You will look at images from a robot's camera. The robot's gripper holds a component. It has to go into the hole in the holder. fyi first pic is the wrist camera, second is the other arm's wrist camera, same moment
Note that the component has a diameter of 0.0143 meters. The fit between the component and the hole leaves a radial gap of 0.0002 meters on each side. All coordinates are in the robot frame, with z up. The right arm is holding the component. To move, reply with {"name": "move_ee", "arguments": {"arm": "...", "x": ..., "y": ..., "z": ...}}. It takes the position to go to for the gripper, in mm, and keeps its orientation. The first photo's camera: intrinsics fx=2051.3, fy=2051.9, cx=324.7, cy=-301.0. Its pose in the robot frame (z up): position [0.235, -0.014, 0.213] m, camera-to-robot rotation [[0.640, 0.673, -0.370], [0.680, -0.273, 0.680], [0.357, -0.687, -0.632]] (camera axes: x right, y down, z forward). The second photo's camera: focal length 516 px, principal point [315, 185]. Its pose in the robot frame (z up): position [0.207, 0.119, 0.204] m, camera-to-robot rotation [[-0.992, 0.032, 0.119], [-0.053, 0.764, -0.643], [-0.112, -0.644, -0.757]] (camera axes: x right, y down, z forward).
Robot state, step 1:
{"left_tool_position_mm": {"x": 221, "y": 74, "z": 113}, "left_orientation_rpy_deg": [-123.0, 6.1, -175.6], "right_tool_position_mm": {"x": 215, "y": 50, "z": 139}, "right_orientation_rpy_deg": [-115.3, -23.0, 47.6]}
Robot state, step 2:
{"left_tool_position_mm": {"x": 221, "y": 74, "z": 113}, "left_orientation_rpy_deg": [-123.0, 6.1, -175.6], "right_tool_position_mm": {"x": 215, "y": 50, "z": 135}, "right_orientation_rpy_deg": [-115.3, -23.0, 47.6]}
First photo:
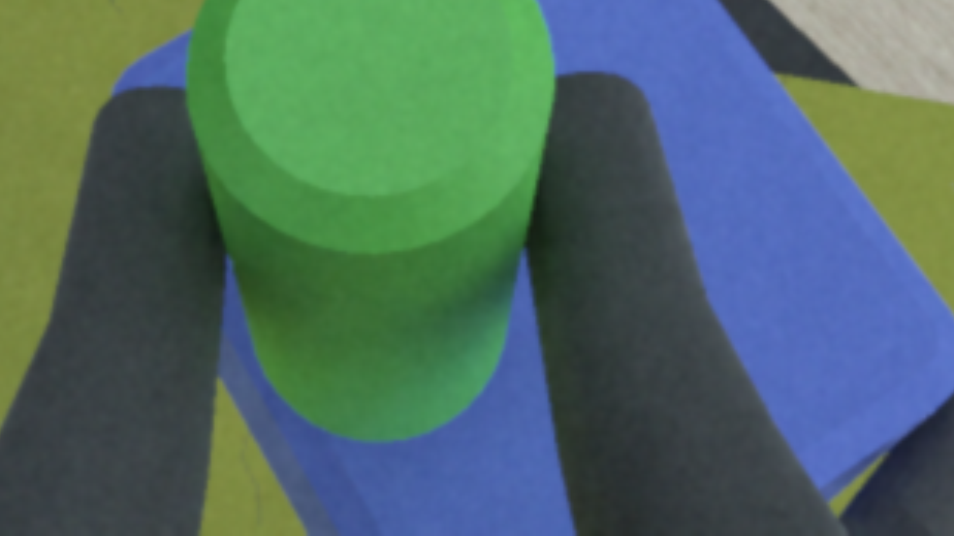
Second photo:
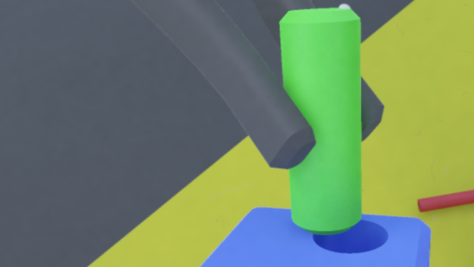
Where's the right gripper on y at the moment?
50 mm

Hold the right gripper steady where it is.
{"name": "move_ee", "arguments": {"arm": "right", "x": 215, "y": 50, "z": 135}}

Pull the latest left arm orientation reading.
[-123.0, 6.1, -175.6]
